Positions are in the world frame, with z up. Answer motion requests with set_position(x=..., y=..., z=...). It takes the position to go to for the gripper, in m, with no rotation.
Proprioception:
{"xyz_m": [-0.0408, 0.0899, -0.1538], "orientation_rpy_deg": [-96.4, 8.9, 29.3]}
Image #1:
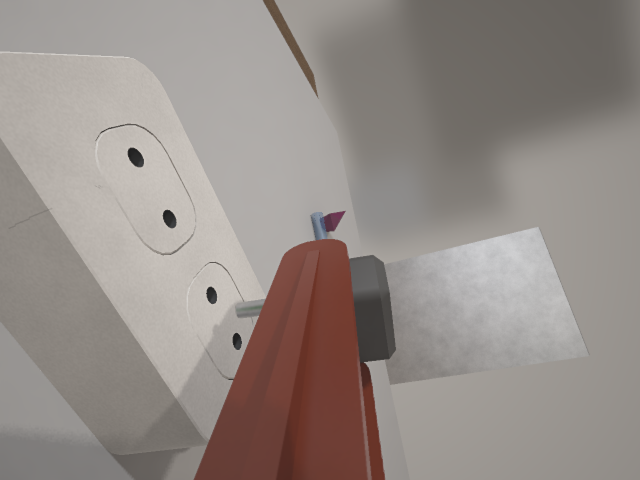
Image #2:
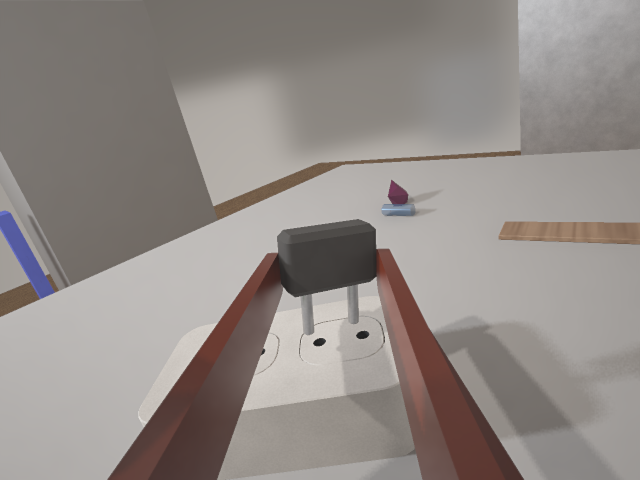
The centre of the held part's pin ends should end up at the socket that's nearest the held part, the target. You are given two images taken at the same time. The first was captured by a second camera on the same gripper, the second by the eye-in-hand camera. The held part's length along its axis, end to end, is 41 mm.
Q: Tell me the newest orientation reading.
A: [-96.4, 8.9, 29.3]
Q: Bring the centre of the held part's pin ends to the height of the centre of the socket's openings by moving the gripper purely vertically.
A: set_position(x=-0.0408, y=0.0899, z=-0.1675)
